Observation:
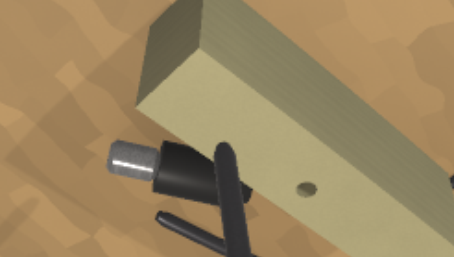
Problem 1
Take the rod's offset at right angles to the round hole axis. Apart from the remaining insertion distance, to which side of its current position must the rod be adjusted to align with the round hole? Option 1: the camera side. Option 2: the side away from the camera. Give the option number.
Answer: 2

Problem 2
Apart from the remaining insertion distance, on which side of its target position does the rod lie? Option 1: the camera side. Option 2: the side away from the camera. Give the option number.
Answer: 1

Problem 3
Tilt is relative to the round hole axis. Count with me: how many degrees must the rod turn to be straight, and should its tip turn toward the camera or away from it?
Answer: 3 degrees, away from the camera.

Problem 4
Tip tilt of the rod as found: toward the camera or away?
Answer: As found, the tip is tilted 3° toward the camera.

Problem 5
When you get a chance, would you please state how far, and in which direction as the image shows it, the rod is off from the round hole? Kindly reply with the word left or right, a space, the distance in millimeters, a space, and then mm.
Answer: left 18.3 mm

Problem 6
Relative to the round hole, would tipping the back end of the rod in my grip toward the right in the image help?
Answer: No

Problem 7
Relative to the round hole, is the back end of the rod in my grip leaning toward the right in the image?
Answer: Yes
